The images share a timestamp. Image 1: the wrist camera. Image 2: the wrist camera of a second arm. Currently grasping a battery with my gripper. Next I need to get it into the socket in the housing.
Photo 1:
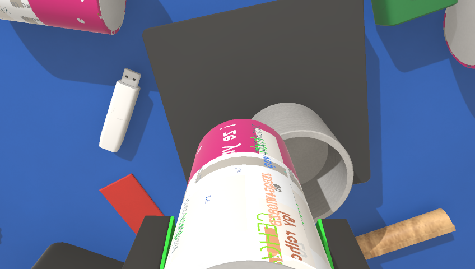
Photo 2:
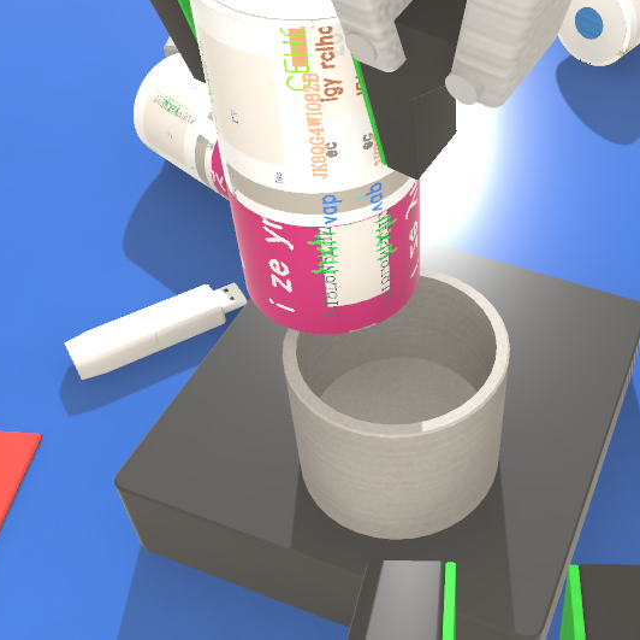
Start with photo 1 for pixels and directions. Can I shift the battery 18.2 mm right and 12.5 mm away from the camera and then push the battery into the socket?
Yes. It's already straight, so go ahead.
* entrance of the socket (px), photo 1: (298, 182)
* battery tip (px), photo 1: (242, 162)
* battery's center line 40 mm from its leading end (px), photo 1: (245, 241)
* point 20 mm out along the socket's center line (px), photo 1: (310, 216)
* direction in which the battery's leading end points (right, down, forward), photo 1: [0.00, -0.38, 0.93]
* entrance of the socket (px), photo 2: (397, 343)
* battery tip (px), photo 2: (333, 271)
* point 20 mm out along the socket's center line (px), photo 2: (394, 262)
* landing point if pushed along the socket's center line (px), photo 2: (333, 272)
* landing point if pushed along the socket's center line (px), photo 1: (242, 162)
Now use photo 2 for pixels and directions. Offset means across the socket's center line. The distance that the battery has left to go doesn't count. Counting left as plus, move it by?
-10.7 mm
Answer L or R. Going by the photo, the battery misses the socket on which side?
L
